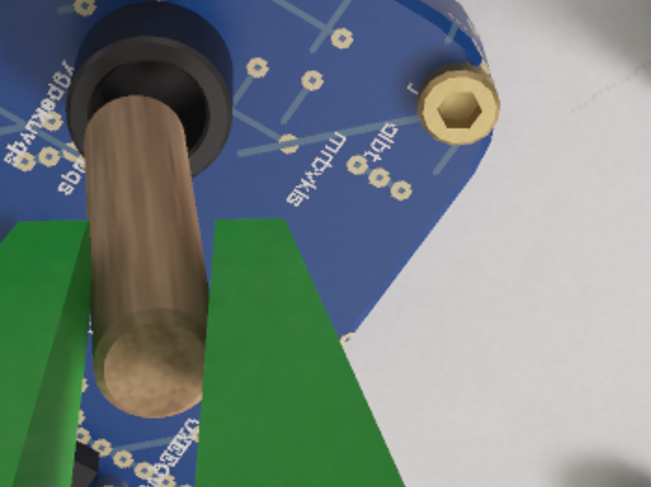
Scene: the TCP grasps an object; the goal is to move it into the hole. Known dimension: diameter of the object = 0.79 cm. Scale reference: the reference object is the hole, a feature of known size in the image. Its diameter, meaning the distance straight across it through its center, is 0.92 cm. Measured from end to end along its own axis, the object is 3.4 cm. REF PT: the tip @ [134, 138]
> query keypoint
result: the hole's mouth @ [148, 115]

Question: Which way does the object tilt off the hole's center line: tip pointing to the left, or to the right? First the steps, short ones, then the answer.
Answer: Tip at [134, 138]
30 mm back along its center line: [154, 338]
If it were straight, that would be at [105, 340]
The difference has a component of 48.2 px to the right
At about 15.63 px/mm, that's 48.2 / 15.63 = 3.1 mm
Its back end leans asin(3.1 / 30) = 6° that way, so its tip points to the left
=> left
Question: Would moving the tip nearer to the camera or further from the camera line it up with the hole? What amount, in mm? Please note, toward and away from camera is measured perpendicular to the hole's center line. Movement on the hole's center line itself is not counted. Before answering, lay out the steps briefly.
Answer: Tip at [134, 138], hole at [148, 115]
Gap along the axis ≈ 2.3 mm
Pushed straight in, it lands at [136, 126]
Its miss has a component of 12.1 px further from the camera
Scale that way ≈ 11.38 px/mm
Offset = 12.1 / 11.38 = 1.1 mm
=> nearer, 1.1 mm
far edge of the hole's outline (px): [141, 166]
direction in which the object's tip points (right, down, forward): [-0.09, -0.34, 0.94]
